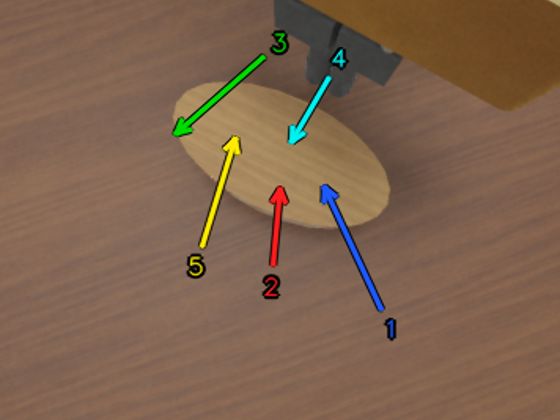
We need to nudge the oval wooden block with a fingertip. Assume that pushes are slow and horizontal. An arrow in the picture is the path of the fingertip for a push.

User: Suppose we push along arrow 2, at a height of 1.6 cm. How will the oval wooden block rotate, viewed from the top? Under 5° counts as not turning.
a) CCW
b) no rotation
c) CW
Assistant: b
